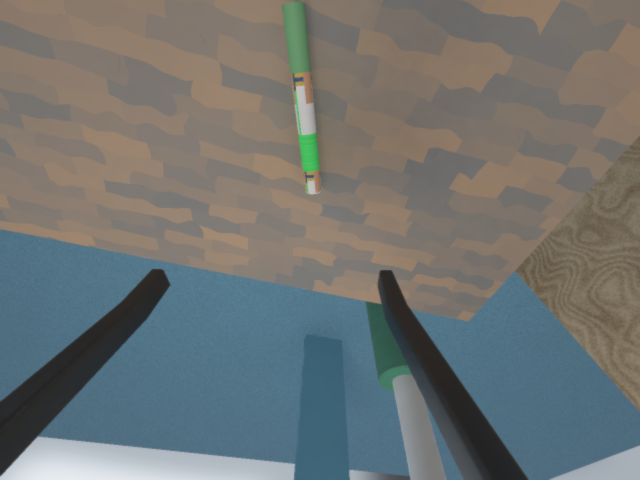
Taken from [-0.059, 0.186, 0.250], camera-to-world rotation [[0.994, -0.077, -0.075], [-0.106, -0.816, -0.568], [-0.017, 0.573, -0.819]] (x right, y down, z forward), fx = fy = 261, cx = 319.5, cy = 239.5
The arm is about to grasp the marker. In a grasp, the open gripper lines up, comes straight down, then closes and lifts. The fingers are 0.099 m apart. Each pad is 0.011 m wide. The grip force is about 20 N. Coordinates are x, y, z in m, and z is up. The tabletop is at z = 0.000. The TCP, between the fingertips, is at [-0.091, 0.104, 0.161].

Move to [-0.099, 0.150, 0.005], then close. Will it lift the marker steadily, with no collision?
Yes
